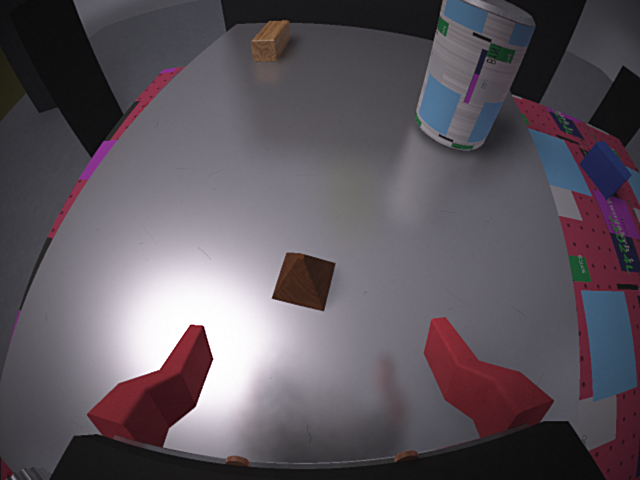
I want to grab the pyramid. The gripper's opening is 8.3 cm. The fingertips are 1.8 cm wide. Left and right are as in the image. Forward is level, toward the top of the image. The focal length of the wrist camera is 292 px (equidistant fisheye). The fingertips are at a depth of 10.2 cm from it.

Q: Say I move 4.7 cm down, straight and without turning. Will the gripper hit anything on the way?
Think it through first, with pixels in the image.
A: Path of the gripper's tip: (318, 345) to (318, 359)
Height above the table: 4.2 cm to -0.5 cm
After 3.6 cm, a finger hits the table at (402, 363).
Answer: Yes
